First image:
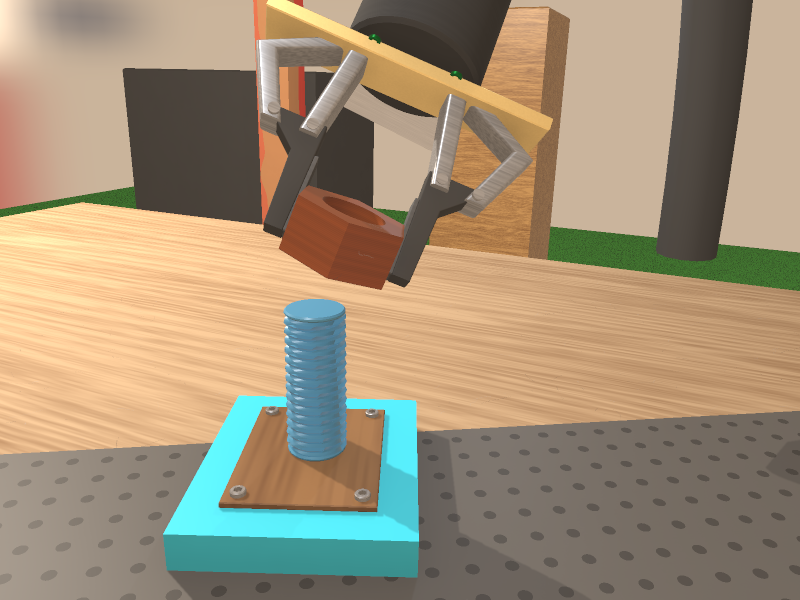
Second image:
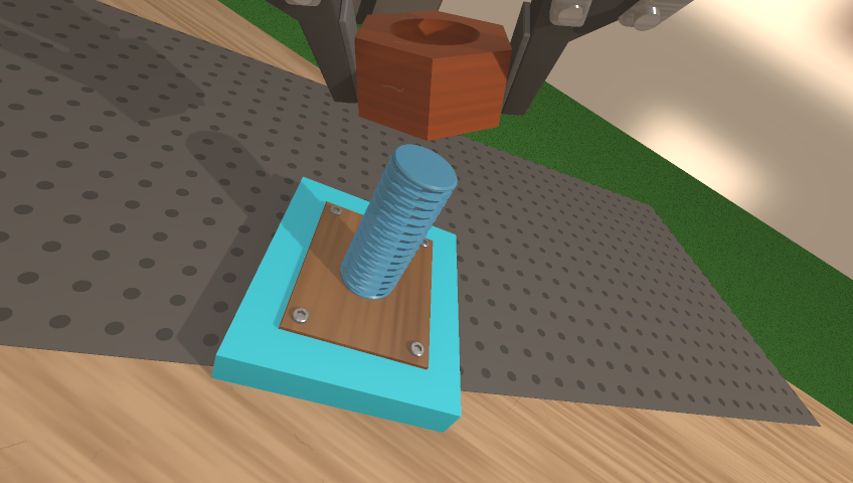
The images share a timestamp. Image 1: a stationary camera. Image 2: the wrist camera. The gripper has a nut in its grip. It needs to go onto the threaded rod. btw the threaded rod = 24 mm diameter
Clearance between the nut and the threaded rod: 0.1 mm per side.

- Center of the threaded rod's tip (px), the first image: (314, 307)
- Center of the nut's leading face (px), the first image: (333, 261)
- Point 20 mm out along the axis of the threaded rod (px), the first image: (313, 256)
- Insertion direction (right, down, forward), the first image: [-0.02, 0.95, 0.31]
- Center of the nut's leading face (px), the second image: (429, 105)
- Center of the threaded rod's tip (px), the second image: (426, 165)
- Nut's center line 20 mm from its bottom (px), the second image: (434, 32)
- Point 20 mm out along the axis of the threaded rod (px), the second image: (454, 112)
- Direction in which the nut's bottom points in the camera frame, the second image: [-0.07, 0.75, 0.66]
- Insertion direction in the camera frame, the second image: [-0.42, 0.68, 0.60]
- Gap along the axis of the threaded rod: 18.3 mm
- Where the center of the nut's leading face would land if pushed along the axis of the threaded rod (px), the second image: (406, 155)
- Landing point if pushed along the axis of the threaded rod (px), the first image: (334, 309)

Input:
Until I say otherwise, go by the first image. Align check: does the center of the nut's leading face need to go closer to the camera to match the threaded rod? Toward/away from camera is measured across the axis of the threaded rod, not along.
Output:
No

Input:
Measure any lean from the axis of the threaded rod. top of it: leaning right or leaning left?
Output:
right

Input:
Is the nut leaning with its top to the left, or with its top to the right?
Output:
Top to the right
